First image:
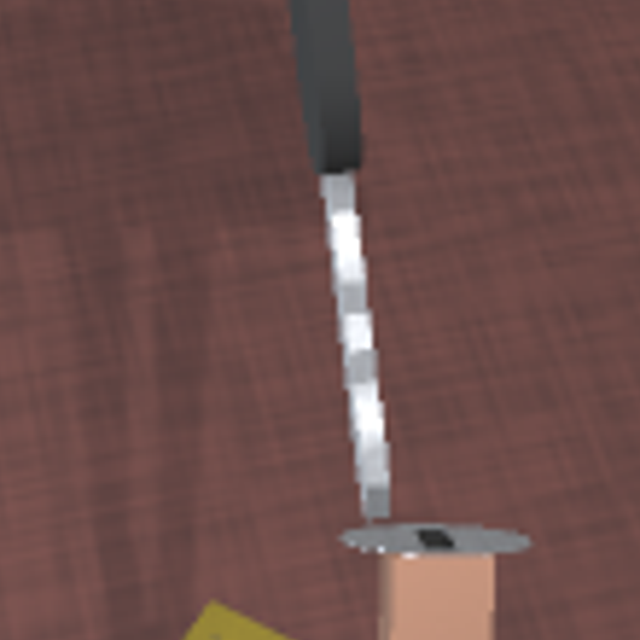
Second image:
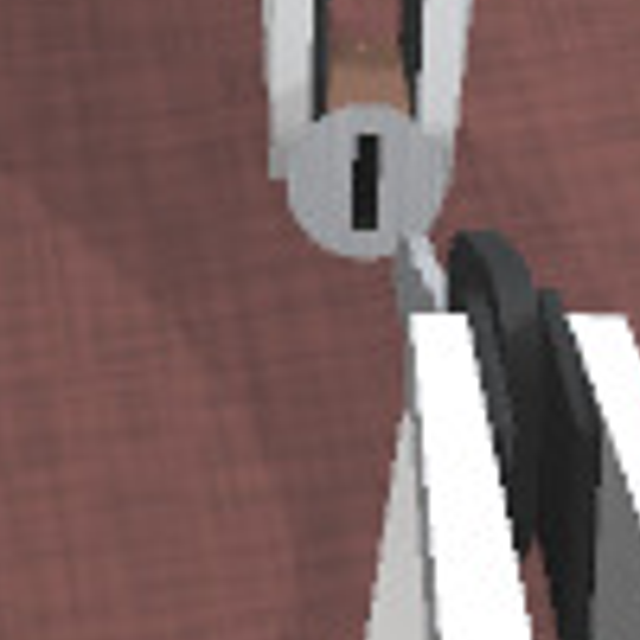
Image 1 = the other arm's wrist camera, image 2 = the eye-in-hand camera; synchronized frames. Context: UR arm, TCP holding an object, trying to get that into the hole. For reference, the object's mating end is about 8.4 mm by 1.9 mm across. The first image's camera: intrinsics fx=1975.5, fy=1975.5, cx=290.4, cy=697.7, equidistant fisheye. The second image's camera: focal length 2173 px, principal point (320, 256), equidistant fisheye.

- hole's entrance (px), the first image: (435, 539)
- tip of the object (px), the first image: (377, 515)
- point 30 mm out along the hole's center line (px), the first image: (442, 134)
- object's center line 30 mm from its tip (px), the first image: (331, 131)
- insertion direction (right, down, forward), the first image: [-0.01, 0.97, 0.24]
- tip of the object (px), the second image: (404, 265)
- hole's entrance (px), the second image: (365, 182)
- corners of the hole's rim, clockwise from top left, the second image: (354, 133), (381, 134), (376, 230), (350, 229)
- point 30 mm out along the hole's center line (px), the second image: (372, 278)
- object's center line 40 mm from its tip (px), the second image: (494, 402)
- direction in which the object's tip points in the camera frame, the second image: [-0.13, -0.25, 0.96]
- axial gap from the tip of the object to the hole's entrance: 0.7 mm
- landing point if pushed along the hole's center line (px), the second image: (404, 263)
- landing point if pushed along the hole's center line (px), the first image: (377, 524)

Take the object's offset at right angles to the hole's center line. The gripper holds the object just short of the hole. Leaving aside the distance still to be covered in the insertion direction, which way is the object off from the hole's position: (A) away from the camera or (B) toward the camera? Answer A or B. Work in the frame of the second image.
A

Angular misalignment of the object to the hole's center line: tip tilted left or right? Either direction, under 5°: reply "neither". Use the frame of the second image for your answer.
left

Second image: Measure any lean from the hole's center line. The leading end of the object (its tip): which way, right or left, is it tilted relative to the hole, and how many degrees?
Left, 8°

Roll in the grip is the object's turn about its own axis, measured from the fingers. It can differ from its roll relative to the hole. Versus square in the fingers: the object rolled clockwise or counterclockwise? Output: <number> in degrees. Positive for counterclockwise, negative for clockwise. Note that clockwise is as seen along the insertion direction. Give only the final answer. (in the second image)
0

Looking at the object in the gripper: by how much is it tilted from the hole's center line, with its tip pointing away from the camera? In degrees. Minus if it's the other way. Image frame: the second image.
1

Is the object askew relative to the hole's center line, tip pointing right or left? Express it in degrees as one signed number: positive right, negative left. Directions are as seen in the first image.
7
